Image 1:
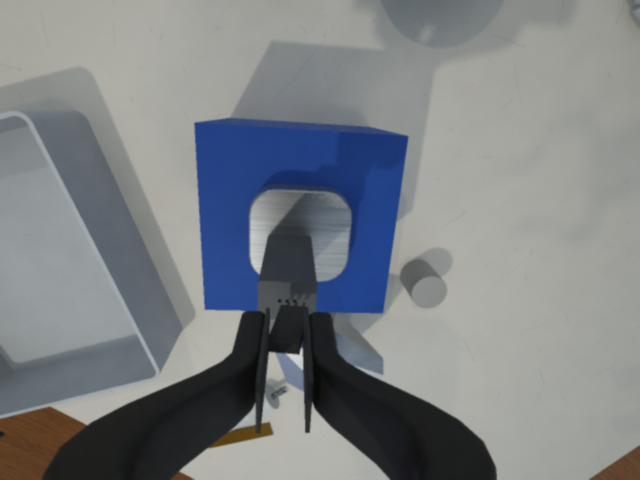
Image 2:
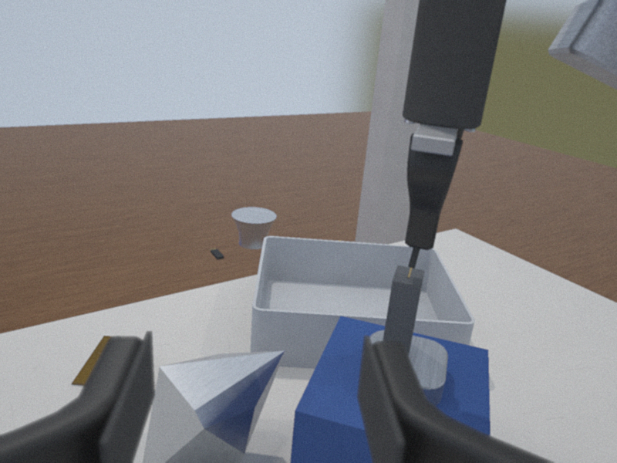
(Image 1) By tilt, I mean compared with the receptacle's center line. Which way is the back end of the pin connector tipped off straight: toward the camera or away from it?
The back end is tipped toward the camera.

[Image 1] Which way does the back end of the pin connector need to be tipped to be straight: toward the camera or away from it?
The back end needs to be tipped away from the camera.

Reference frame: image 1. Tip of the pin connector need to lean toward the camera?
Yes

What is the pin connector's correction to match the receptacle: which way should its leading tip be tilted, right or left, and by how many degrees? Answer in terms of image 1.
Left, 7.6 degrees

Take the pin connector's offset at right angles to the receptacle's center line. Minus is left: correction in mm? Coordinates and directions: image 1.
-3 mm

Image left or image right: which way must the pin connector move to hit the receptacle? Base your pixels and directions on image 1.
Image left

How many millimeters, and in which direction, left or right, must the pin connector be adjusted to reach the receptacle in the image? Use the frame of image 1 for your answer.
3 mm, left
